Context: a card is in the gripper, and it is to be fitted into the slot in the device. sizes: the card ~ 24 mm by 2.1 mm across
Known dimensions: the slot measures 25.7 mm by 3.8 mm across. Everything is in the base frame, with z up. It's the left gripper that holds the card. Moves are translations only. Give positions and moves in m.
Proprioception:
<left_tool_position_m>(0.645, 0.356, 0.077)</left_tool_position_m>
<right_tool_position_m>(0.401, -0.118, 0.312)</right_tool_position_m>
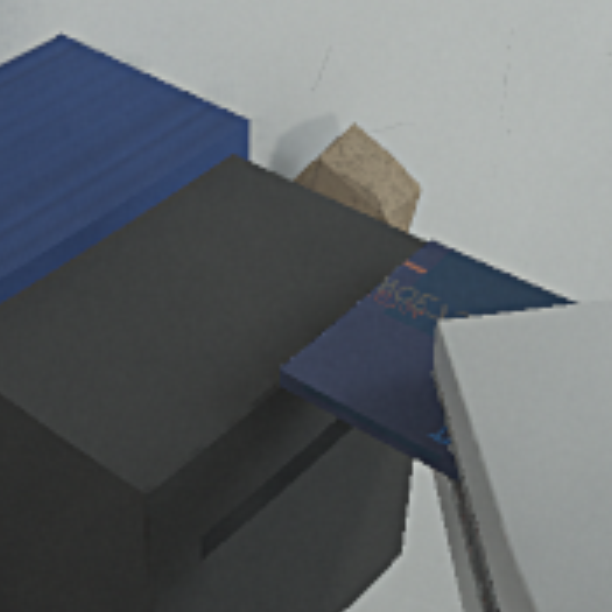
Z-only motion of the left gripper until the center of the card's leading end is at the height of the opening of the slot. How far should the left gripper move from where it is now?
(0.000, 0.000, 0.000)
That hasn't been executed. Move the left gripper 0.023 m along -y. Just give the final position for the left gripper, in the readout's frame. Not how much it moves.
(0.645, 0.333, 0.077)
